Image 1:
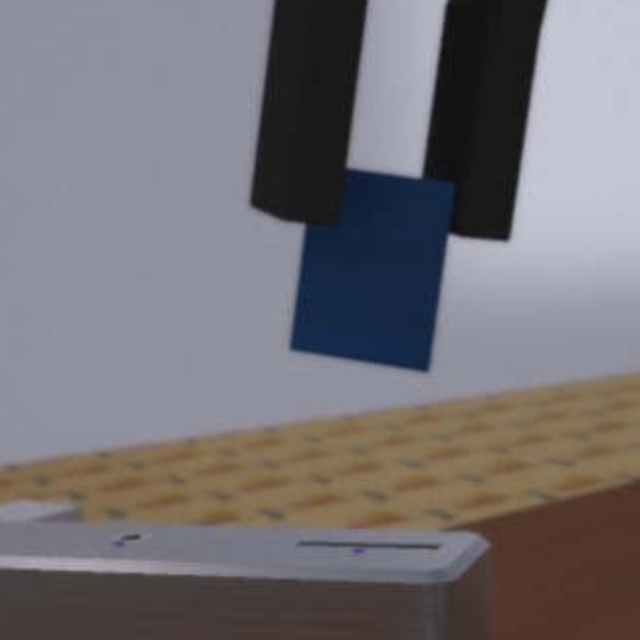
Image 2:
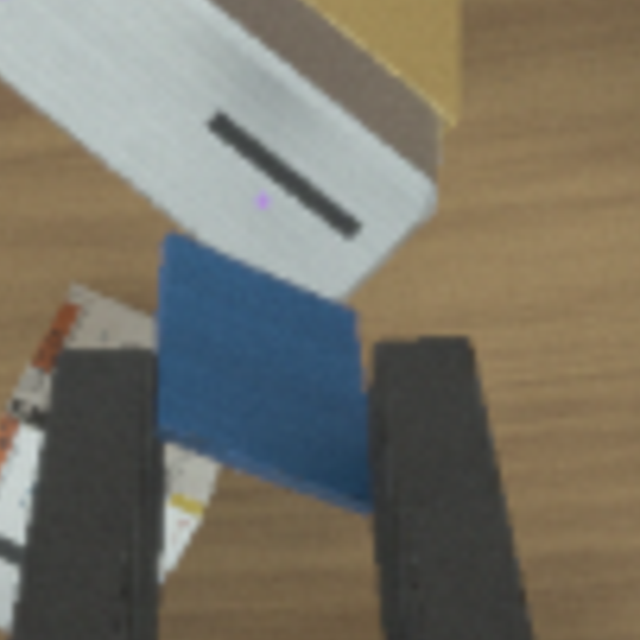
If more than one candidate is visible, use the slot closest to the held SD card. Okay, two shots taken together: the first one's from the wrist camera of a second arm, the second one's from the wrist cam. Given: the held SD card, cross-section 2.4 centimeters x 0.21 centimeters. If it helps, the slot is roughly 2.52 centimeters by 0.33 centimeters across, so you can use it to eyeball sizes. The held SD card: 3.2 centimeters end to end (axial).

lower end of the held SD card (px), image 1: (358, 361)
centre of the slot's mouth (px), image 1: (367, 544)
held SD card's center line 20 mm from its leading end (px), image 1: (374, 244)
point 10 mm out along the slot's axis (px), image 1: (364, 485)
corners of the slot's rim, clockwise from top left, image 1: (294, 545), (301, 540), (442, 544), (436, 549)
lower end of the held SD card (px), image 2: (260, 276)
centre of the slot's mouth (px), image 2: (284, 177)
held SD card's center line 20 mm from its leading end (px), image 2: (263, 391)
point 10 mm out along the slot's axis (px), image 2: (274, 210)
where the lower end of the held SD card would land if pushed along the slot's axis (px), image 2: (293, 165)
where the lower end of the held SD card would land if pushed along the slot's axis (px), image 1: (370, 541)
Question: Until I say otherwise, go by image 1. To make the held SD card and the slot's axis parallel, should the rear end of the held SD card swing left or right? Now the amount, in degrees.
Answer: 11° left
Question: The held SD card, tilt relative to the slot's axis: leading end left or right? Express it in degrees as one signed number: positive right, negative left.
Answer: -11
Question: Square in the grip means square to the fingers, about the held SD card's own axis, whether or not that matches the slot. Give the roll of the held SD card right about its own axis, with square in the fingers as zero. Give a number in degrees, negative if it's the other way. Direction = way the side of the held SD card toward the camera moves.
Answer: -31
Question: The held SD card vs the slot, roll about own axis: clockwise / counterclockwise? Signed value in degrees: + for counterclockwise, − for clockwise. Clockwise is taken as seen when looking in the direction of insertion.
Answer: 10
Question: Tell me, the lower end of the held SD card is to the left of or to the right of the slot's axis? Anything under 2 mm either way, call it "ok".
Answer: ok
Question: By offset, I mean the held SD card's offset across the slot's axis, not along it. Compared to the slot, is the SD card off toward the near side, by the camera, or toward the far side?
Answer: Toward the far side, 2 mm.
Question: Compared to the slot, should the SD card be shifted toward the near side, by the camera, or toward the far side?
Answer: Toward the near side, 2 mm.
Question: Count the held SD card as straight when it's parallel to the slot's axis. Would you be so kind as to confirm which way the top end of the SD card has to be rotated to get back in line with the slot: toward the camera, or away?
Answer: Away
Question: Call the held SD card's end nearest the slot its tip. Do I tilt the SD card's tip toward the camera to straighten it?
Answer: Yes.
